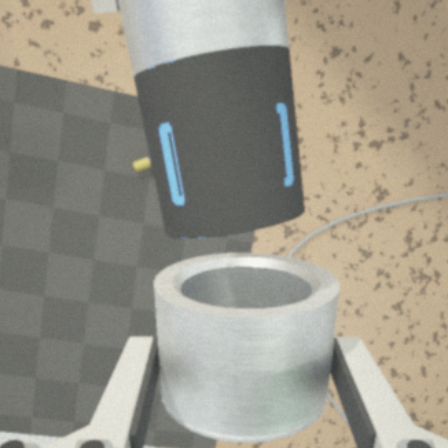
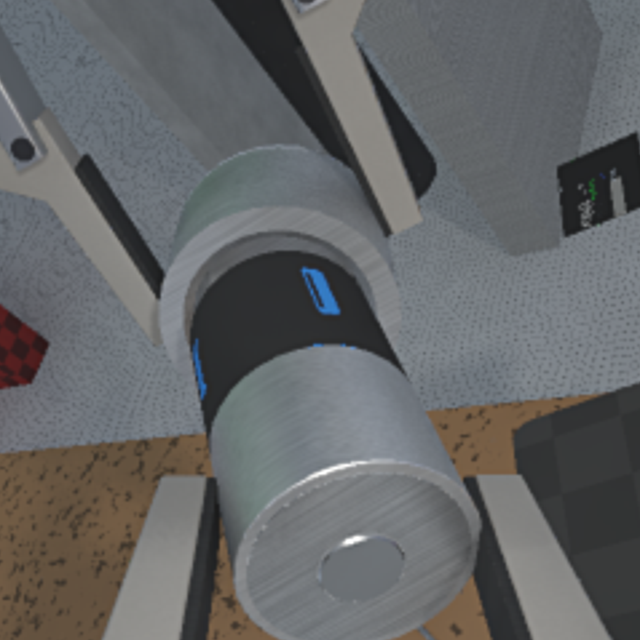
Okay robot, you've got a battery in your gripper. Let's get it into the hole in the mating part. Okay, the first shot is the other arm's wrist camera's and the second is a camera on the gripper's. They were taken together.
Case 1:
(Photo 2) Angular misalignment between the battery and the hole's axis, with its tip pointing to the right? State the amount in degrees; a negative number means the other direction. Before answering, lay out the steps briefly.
Tip at [281, 335]
50 mm back along its center line: [341, 510]
If it were straight, that would be at [277, 514]
The difference has a component of 64.2 px to the right
At about 7.26 px/mm, that's 64.2 / 7.26 = 8.8 mm
Its back end leans asin(8.8 / 50) = 10° that way, so its tip points to the left
Answer: -10
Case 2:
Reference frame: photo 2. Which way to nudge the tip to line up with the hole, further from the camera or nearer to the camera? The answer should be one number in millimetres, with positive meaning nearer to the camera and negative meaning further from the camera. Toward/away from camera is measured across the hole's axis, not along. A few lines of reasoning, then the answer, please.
Photo 2: tip at [281, 335], hole at [280, 322]
Photo 1: tip at [234, 222], hole at [246, 279]
Let g be the gap along the axis, d the offset away from photo 2's camera, and s the offset to the right in photo 2
s ≈ 0.3 mm
In photo 2 it looks 2.3 mm out along the axis: 0.48 g + 0.88 d = 2.3
In photo 1 it looks 13.3 mm out along the axis: 0.94 g + 0.31 d + 0.15 s = 13.3
Solving: g = 16.1 mm, d = -6.2 mm
Answer: -6.2
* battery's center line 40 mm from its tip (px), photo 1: [205, 26]
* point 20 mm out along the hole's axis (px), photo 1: [247, 201]
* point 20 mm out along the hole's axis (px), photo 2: [278, 375]
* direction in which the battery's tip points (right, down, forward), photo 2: [-0.18, -0.60, 0.78]
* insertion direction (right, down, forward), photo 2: [0.00, -0.61, 0.79]
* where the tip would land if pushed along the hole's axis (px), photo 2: [282, 294]
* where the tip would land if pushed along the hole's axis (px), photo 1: [234, 287]
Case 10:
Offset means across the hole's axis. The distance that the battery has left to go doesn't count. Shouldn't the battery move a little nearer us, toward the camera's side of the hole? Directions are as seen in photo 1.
No
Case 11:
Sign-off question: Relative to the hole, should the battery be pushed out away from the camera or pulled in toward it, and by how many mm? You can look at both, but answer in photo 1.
Out away from the camera, 5.3 mm
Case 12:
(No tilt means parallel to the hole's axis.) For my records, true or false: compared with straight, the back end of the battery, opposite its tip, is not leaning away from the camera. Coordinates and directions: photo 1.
False
